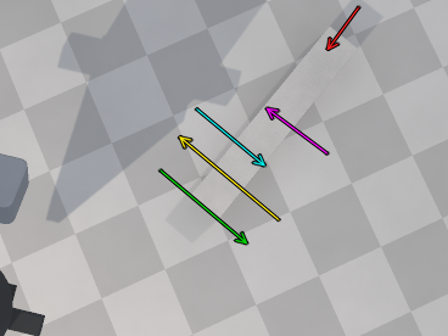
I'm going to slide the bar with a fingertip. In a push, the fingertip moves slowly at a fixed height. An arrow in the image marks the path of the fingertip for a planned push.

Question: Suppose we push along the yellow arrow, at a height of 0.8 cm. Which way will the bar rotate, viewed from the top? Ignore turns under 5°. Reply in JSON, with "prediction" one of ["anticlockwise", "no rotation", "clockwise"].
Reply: {"prediction": "clockwise"}
